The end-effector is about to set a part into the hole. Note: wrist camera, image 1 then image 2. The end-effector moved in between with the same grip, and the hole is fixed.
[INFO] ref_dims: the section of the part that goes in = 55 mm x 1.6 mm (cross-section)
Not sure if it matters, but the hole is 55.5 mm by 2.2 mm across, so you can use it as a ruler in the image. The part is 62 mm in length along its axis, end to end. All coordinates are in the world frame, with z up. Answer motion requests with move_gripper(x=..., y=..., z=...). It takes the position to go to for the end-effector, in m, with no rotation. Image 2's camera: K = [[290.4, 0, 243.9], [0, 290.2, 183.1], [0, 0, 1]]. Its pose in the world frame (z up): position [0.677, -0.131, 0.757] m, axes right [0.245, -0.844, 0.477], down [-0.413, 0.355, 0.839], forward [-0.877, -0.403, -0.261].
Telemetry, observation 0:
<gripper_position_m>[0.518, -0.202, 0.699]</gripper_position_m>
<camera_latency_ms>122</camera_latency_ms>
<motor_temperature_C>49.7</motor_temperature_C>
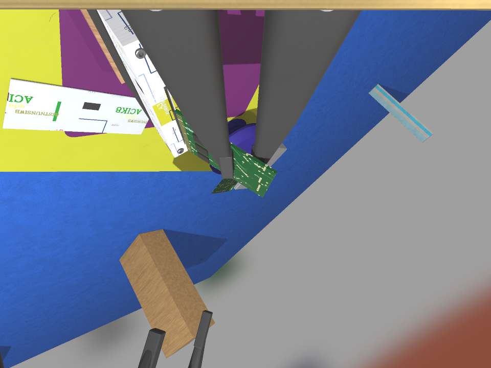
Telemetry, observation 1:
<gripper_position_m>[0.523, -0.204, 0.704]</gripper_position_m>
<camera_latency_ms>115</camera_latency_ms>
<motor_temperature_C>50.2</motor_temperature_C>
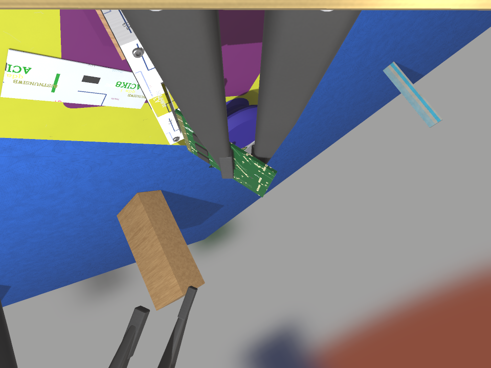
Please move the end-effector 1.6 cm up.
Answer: move_gripper(x=0.523, y=-0.204, z=0.720)
